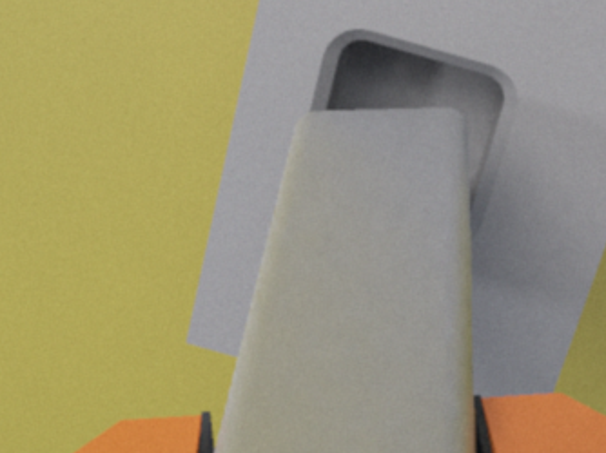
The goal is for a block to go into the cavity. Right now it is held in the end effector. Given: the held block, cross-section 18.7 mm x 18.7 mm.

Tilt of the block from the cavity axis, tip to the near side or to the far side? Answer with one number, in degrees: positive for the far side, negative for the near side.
0

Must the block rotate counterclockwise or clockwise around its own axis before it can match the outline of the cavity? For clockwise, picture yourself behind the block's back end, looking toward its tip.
Clockwise

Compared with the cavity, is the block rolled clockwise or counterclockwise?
Counterclockwise
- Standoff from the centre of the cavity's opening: 1.04 cm

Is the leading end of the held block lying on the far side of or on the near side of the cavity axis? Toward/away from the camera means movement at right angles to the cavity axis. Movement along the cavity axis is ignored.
Far side

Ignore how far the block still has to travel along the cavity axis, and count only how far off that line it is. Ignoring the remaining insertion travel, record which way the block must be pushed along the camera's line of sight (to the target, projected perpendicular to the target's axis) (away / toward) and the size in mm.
Toward, 2.3 mm
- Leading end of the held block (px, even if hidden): [383, 190]
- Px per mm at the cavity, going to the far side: 8.4
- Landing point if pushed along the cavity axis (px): [393, 158]
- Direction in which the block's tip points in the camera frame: [0.04, -0.53, 0.85]
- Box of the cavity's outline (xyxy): [303, 37, 509, 241]
